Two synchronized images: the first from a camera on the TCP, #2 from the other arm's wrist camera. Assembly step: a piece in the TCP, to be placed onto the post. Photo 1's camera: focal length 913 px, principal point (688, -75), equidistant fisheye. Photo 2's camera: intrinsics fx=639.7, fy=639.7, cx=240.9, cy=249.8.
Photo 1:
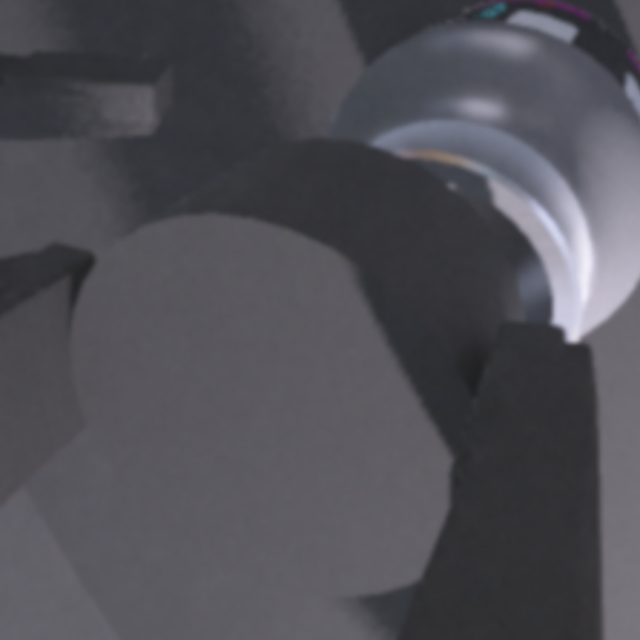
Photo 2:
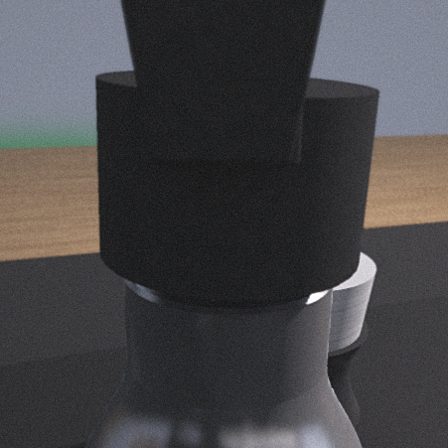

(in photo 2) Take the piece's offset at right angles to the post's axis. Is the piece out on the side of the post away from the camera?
No
